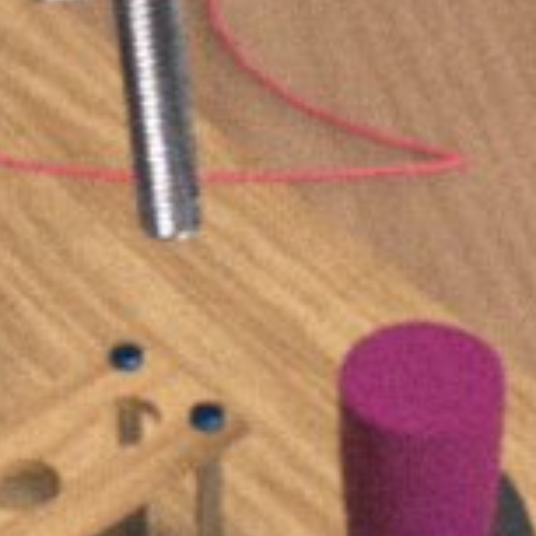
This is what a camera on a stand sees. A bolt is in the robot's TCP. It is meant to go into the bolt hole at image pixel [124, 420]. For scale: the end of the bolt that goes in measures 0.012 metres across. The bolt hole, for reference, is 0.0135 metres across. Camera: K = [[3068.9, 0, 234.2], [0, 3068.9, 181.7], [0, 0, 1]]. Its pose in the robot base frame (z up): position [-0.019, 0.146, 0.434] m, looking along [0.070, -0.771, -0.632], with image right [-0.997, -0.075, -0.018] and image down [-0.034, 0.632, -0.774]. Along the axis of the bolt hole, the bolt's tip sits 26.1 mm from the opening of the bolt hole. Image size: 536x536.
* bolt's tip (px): (170, 220)
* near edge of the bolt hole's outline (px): (125, 446)
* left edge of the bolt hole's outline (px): (87, 422)
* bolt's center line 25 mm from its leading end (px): (159, 118)
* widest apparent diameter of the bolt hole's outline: 74 px
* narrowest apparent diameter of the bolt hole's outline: 51 px
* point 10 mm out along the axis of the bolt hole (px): (122, 380)
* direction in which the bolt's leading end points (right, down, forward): [0.07, 0.73, 0.68]
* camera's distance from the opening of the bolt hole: 56.1 cm
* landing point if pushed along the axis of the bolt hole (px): (175, 326)

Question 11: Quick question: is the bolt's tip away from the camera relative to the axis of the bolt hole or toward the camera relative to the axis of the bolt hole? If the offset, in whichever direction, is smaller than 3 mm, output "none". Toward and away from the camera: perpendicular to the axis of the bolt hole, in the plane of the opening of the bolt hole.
away

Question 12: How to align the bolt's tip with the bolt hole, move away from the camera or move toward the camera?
toward

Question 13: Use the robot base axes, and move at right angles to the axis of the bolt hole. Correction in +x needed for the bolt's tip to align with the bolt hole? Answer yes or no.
yes

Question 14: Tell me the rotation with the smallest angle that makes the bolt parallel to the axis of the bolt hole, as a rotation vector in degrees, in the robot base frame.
[4, -2, 0]

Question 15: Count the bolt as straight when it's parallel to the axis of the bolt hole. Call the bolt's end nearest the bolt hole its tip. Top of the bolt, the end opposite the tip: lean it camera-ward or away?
Away

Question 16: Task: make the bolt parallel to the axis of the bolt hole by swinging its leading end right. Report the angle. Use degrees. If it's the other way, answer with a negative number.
-3
